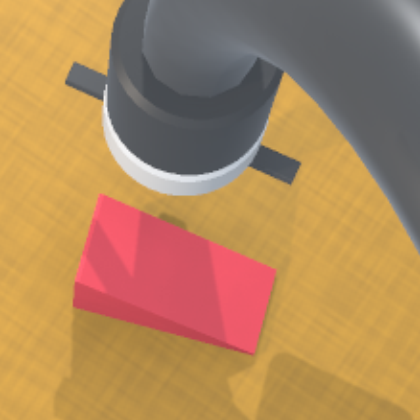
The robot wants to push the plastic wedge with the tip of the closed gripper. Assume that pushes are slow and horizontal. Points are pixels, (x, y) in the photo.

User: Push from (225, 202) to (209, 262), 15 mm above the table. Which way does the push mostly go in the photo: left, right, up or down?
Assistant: down

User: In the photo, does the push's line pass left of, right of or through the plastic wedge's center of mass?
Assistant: Right of it

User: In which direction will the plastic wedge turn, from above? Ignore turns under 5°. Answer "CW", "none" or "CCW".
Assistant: CW
